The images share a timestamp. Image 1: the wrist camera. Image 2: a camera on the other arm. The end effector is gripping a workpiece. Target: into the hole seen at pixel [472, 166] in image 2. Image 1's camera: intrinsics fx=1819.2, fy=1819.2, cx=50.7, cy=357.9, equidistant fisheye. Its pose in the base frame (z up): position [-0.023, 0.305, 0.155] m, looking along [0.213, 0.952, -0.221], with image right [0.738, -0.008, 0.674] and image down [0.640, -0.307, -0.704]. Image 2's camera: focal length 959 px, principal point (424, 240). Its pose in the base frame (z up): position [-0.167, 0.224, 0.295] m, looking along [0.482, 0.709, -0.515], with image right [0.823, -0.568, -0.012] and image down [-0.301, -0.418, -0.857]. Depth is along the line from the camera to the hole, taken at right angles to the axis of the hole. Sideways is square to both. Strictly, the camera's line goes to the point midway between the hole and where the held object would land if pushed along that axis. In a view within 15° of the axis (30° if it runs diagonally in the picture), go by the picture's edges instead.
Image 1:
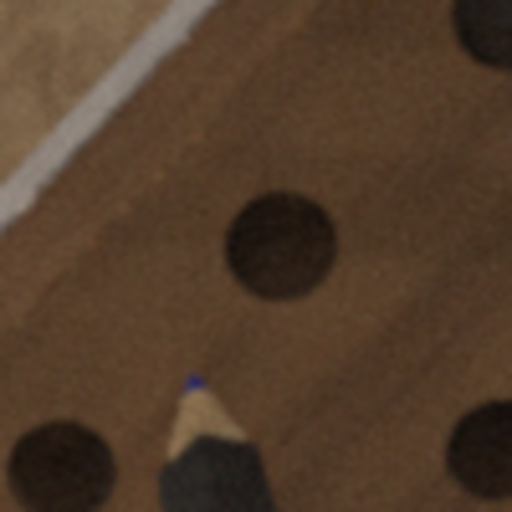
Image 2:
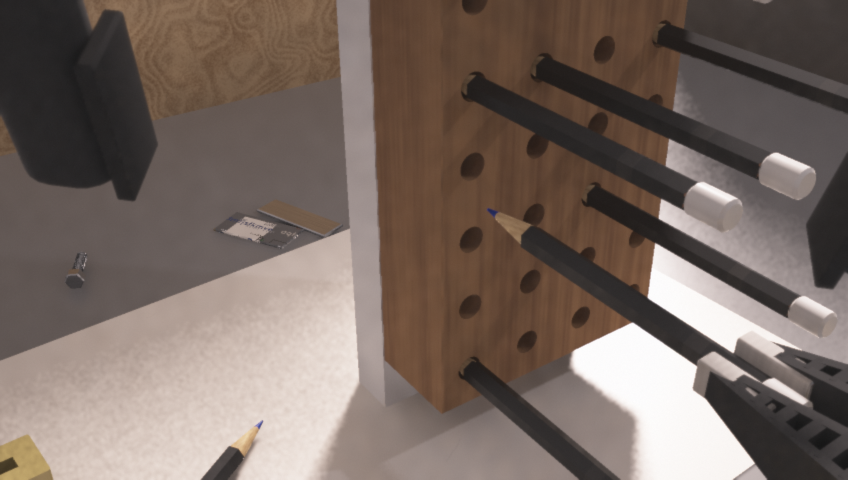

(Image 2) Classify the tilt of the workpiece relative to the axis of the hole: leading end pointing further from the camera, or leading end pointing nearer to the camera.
nearer
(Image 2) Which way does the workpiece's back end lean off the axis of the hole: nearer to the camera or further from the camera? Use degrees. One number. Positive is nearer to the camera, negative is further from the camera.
-2
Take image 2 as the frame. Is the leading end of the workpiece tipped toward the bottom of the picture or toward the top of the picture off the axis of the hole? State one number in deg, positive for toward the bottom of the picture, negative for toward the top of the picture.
-1
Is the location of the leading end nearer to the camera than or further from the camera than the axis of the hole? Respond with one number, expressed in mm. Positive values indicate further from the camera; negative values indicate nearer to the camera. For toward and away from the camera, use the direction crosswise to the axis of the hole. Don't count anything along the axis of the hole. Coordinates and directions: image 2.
9
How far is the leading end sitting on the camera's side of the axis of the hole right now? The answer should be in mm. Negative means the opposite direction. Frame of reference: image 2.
-9
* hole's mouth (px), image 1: (281, 247)
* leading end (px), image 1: (193, 381)
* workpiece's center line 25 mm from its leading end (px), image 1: (217, 496)
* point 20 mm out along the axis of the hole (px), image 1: (312, 306)
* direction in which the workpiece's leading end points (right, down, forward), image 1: [0.00, -0.35, 0.94]
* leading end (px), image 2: (487, 209)
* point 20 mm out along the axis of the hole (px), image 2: (507, 187)
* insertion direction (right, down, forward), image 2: [-0.57, -0.42, 0.71]
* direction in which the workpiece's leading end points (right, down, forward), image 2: [-0.59, -0.44, 0.68]
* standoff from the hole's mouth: 9 mm
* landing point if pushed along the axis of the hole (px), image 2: (472, 199)
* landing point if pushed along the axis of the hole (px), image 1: (185, 350)
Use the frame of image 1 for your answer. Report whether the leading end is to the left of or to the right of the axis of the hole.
left
